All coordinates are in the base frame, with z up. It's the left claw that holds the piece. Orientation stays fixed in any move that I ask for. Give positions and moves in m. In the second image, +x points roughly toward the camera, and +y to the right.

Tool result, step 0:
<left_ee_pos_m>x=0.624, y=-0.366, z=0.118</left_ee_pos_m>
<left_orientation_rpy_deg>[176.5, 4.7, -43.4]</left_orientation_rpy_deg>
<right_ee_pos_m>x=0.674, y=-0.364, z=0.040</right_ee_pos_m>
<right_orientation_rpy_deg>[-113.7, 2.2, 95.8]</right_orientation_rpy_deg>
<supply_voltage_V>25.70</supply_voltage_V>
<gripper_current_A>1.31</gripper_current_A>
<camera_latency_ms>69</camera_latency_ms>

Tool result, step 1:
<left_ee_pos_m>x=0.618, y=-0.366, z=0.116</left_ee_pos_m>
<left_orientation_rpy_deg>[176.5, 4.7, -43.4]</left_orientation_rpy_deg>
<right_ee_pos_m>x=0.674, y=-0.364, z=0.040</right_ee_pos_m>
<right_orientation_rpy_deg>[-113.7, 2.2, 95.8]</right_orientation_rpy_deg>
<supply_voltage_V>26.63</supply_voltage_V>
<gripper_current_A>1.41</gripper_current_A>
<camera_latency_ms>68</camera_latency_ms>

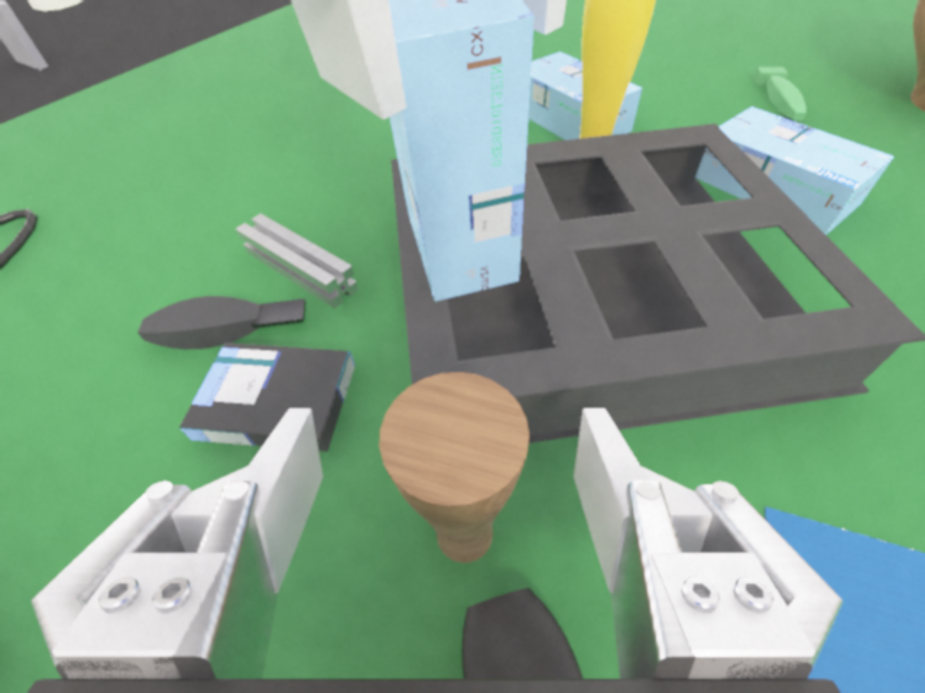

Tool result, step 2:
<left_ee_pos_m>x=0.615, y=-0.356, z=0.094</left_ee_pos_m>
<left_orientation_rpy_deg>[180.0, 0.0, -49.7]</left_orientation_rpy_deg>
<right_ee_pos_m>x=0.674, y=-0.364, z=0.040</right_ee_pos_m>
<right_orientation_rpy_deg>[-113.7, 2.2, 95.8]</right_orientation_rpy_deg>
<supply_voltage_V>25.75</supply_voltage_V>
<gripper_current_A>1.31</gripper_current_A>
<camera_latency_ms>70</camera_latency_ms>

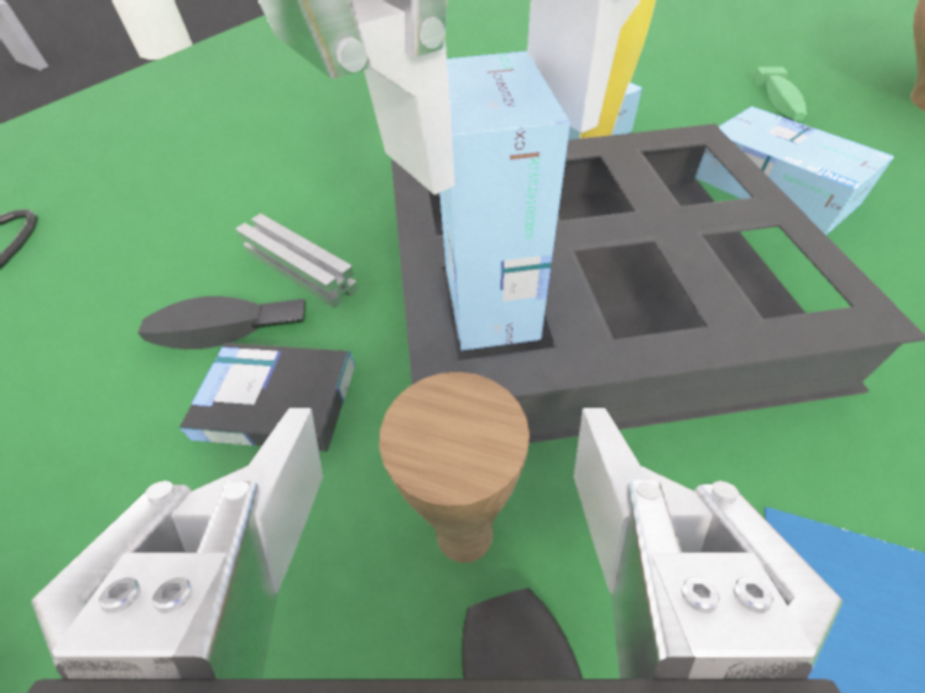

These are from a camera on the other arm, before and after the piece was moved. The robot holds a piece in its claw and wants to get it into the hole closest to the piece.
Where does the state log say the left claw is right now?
x=0.615, y=-0.356, z=0.094
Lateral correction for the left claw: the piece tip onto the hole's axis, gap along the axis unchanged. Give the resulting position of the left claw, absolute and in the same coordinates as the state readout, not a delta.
x=0.614, y=-0.355, z=0.094
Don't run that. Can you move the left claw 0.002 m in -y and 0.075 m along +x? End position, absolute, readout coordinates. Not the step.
x=0.690, y=-0.358, z=0.094
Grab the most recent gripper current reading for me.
1.31 A
